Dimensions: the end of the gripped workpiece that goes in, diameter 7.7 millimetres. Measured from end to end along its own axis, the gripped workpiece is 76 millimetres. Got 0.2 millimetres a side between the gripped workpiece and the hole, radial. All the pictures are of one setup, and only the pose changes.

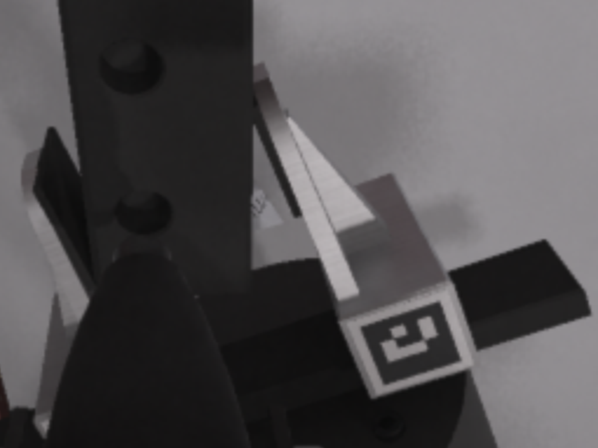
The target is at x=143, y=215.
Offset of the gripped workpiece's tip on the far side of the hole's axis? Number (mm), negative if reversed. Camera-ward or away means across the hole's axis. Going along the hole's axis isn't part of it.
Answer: -1.6
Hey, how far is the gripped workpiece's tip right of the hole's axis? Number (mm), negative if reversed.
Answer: -0.3
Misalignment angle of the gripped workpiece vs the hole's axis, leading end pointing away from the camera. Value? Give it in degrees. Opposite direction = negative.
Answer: 1
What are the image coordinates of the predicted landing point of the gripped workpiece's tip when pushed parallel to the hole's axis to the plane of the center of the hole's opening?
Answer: x=141, y=206

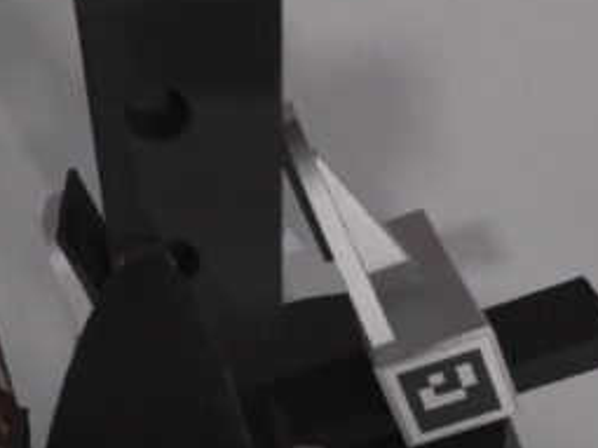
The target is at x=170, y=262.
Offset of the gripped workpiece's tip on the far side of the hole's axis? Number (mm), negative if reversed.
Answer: -3.5
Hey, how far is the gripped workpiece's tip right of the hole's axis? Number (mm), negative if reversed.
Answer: -3.2
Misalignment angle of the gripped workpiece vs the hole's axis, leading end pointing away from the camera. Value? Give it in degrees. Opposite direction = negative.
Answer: 2
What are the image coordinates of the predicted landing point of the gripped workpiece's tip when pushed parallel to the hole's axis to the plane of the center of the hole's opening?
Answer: x=146, y=244

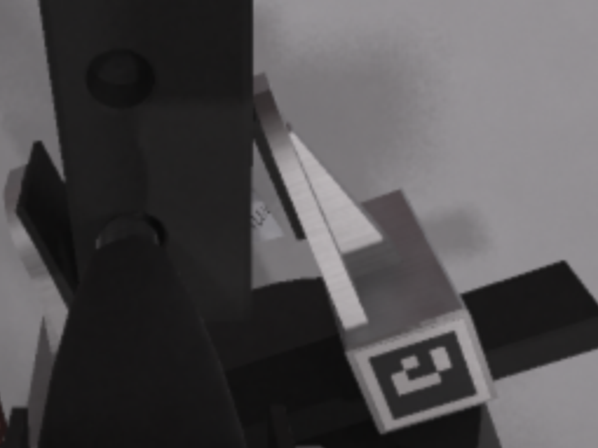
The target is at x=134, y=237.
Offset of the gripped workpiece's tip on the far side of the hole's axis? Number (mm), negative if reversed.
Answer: -1.8
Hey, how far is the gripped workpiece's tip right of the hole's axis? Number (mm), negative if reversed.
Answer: -1.0
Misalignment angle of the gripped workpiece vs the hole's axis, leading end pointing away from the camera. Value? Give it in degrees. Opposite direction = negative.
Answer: -5
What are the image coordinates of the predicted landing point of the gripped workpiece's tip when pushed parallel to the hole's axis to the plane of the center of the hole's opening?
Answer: x=127, y=227

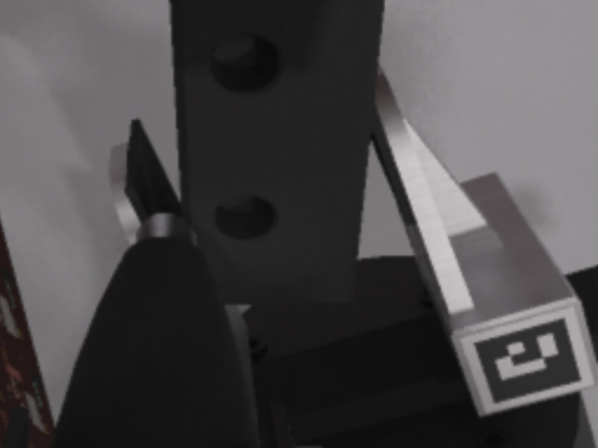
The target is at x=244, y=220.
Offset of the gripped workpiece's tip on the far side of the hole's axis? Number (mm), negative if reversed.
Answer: -1.3
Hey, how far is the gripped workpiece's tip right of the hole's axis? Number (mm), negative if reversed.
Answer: -10.3
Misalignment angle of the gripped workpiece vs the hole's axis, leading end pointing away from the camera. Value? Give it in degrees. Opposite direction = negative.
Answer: -3
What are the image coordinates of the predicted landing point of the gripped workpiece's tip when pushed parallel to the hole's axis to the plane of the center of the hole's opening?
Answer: x=166, y=216

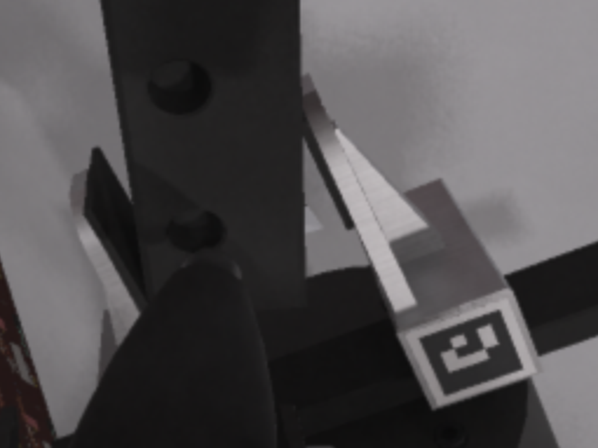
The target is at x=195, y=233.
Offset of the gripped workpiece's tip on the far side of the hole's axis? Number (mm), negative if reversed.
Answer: -1.5
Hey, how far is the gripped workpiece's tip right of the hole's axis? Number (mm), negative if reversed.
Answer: 1.9
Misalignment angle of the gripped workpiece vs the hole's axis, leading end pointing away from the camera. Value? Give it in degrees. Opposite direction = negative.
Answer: 5
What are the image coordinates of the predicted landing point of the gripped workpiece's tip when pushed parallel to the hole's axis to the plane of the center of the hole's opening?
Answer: x=208, y=224

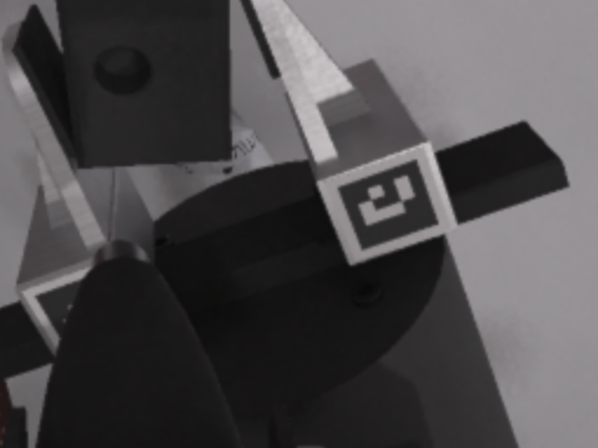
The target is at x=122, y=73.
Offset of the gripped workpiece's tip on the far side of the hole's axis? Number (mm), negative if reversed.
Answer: 16.0
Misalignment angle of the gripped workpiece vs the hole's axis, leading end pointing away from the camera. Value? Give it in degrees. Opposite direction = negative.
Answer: 2
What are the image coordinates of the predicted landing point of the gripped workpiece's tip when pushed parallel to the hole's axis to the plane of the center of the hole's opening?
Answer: x=121, y=162

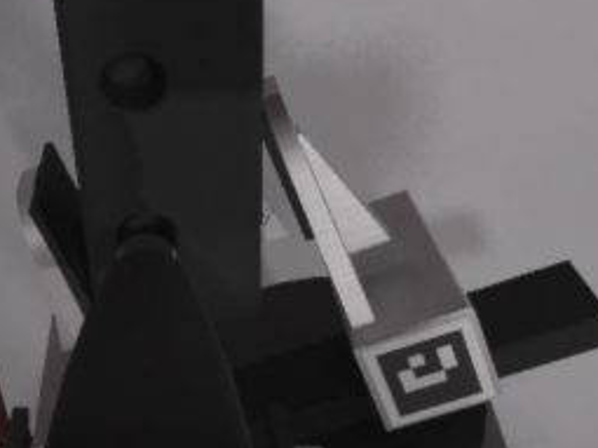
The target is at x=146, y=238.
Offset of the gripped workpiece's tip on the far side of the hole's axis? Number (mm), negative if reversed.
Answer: -0.1
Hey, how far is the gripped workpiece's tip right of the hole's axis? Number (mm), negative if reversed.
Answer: 0.0
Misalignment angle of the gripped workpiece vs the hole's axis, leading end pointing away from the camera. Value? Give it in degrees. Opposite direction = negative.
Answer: 0
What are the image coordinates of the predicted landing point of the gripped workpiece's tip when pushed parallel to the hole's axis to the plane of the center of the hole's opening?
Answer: x=146, y=237

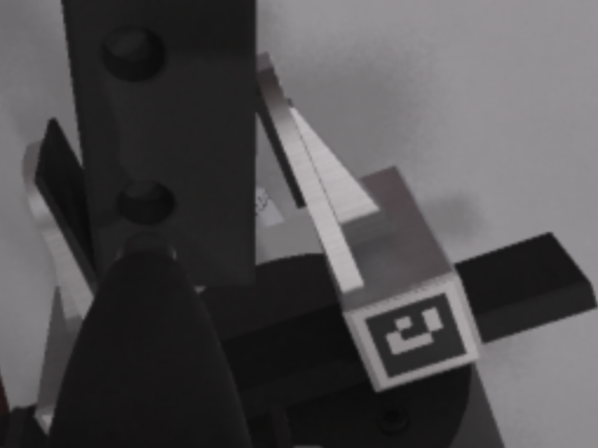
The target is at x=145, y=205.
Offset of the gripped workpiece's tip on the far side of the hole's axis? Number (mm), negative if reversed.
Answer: 0.0
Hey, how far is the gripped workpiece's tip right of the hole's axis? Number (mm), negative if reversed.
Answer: 0.0
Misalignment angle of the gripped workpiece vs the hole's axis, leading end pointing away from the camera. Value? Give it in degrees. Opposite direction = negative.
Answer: 0
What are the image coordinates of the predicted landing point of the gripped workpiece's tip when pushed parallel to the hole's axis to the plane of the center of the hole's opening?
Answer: x=145, y=205
